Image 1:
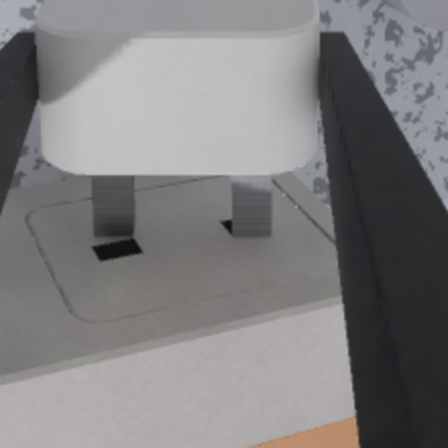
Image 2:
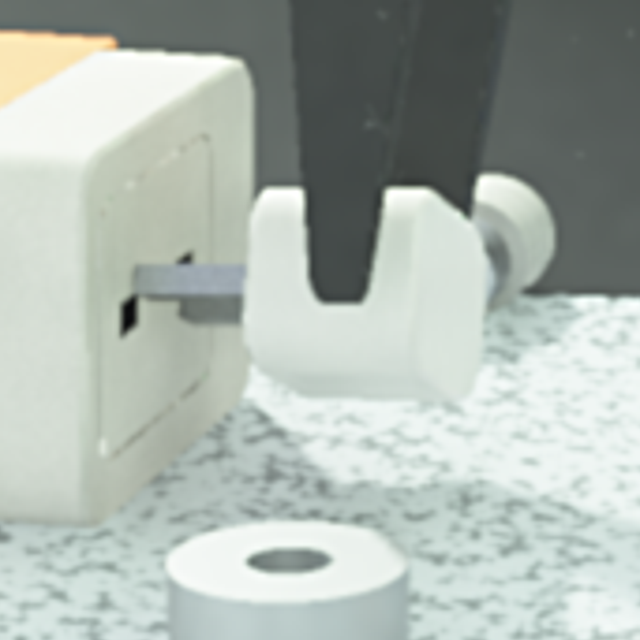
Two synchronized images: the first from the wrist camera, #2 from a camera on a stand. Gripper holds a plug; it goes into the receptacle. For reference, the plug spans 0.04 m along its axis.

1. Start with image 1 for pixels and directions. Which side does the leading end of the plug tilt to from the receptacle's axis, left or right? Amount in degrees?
2 degrees right
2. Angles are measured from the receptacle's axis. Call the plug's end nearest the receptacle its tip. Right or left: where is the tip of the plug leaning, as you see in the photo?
right
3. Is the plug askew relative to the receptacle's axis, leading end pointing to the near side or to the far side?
far side
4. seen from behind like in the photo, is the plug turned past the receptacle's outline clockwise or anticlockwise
clockwise
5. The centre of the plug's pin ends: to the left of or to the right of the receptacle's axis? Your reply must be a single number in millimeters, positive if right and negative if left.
0
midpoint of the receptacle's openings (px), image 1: (183, 236)
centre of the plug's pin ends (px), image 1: (183, 232)
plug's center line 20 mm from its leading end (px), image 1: (181, 119)
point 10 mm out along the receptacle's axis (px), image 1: (184, 179)
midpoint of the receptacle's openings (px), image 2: (157, 292)
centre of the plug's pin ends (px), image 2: (162, 294)
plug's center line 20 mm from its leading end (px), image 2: (307, 296)
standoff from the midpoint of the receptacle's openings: 1 mm
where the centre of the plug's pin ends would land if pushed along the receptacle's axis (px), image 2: (157, 294)
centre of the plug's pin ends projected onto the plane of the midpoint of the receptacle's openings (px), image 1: (183, 236)
